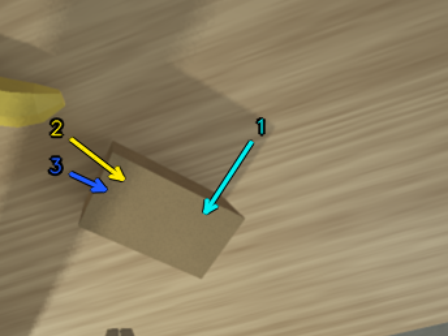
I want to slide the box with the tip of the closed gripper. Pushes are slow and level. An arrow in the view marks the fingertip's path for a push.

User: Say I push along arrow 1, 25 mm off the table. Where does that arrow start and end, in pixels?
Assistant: From (251, 142) to (205, 211)

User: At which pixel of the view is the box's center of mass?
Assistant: (156, 209)

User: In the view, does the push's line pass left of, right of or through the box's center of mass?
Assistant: Right of it

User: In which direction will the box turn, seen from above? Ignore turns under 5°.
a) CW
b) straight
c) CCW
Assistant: a
